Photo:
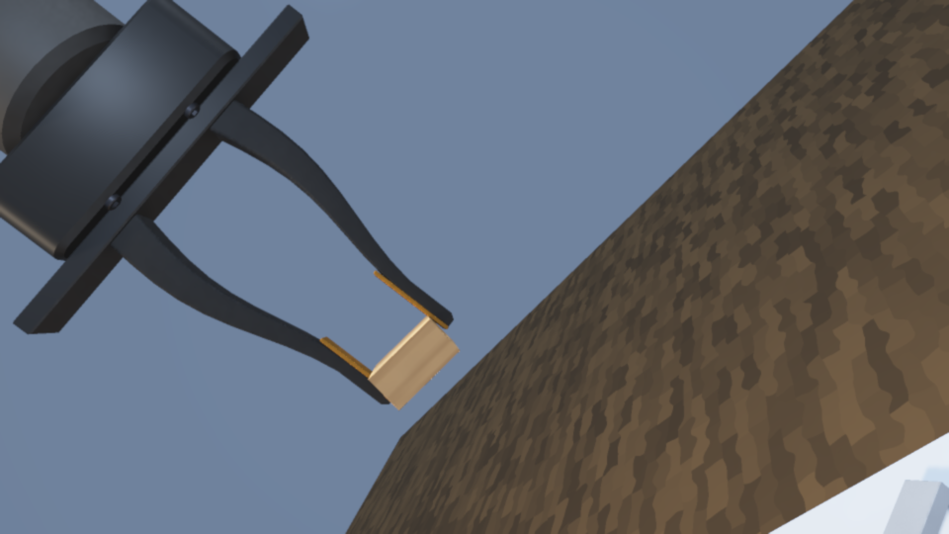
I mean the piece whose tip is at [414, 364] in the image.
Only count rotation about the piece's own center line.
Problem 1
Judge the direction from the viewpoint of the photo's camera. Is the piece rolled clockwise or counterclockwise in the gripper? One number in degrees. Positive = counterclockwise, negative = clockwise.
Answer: -8
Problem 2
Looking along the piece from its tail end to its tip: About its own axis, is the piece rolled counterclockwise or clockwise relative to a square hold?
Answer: counterclockwise
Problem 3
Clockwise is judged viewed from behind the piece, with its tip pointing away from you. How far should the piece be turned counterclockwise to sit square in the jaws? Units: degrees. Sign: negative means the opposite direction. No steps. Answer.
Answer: -8
